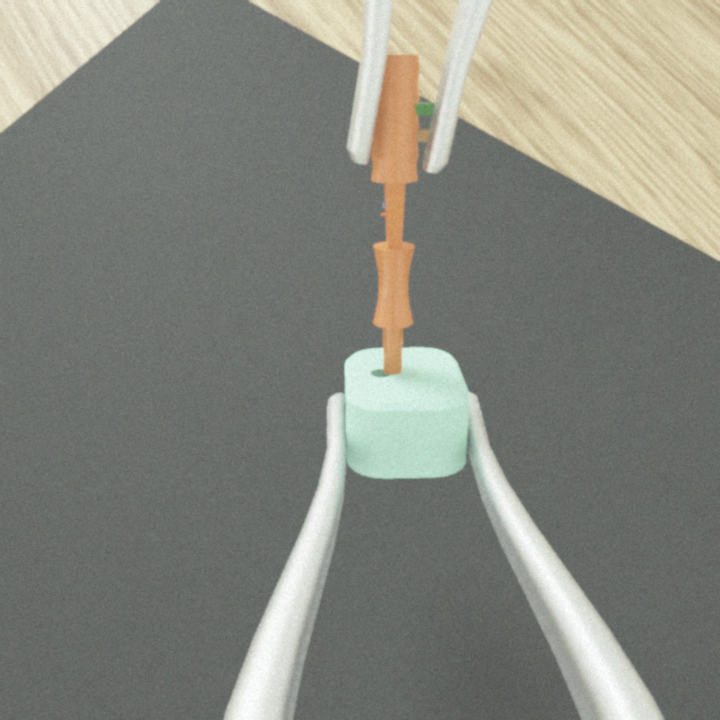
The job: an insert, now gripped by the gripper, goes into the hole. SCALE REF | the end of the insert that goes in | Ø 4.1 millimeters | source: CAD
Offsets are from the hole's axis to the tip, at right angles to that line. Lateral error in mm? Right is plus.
2.4 mm
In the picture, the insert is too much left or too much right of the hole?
Too much right
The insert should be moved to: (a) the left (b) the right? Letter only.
a
